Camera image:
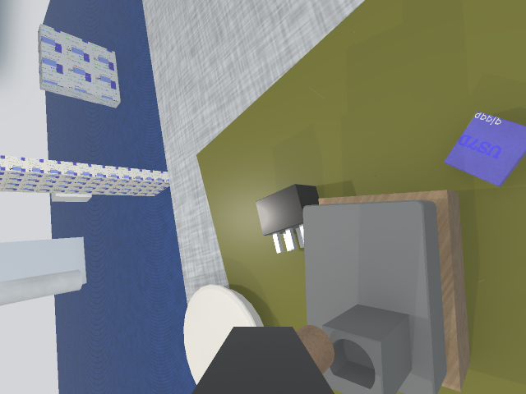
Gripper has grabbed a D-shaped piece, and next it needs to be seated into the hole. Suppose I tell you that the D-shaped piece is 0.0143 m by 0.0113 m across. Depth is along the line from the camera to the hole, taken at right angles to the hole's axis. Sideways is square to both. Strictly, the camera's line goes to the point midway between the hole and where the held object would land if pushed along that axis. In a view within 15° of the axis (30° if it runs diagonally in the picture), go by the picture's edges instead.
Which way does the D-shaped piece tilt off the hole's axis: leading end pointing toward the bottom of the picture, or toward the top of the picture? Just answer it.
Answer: up
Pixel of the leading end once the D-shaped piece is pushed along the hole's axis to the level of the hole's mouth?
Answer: (323, 340)
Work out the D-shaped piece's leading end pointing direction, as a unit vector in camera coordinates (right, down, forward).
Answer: [0.61, 0.00, 0.79]
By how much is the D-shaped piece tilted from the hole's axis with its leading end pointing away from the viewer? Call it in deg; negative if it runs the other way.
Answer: 1.8
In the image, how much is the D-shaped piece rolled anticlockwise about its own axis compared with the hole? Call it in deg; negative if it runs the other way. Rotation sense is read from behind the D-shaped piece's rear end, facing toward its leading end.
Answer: -3.4
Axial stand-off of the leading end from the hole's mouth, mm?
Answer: 6 mm
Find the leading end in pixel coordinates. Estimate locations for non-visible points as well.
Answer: (314, 346)
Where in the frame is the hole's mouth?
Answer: (350, 365)
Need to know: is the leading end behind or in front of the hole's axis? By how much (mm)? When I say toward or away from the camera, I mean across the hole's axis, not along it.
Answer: 3 mm behind
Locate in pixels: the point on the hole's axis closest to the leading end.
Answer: (341, 373)
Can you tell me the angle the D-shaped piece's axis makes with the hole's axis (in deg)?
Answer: 4.6
